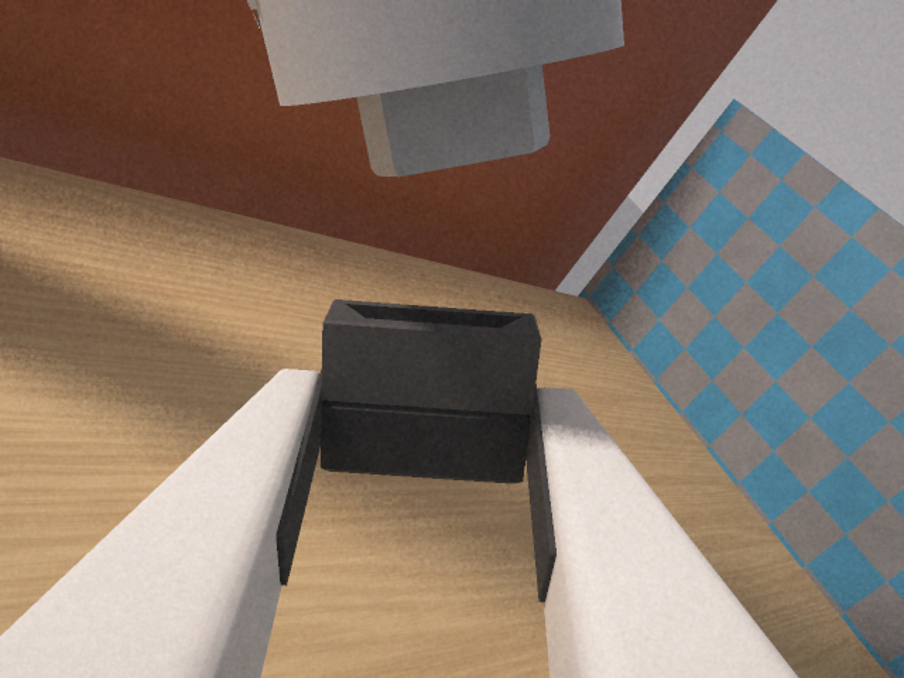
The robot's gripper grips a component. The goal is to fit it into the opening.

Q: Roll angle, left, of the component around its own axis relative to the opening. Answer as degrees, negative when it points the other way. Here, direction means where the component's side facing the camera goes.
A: -5

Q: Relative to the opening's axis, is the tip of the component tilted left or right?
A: right

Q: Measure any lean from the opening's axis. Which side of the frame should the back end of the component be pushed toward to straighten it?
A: Right
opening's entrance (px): x=433, y=316
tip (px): x=463, y=162
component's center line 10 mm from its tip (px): x=451, y=81
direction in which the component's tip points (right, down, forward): [0.16, 0.92, 0.36]
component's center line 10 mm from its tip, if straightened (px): x=470, y=80
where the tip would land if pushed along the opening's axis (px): x=451, y=318
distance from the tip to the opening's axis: 2.4 mm
